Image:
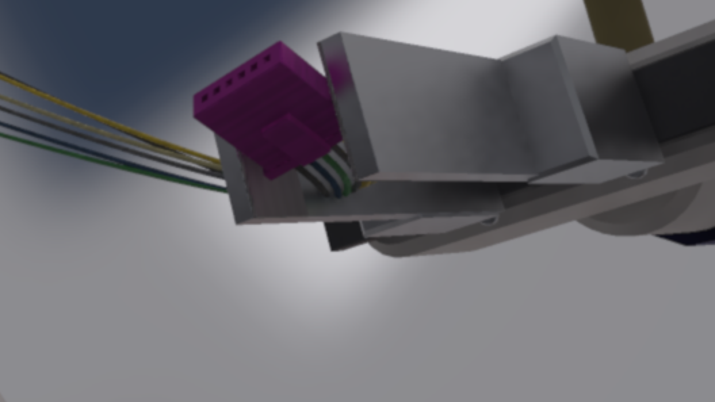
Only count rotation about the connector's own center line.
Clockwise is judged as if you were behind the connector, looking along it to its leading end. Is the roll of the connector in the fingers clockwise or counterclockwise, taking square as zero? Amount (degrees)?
clockwise, 9.2 degrees
